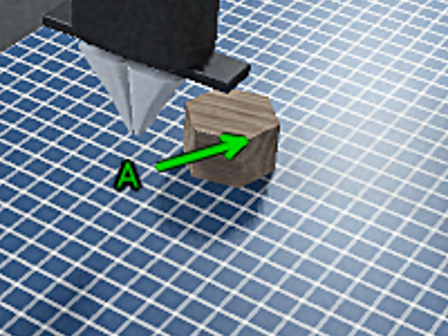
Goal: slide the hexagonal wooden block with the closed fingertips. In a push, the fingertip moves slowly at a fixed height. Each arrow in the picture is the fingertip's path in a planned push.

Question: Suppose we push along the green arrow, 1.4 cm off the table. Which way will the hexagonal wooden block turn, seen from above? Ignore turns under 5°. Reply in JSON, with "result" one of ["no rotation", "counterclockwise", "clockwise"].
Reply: {"result": "counterclockwise"}
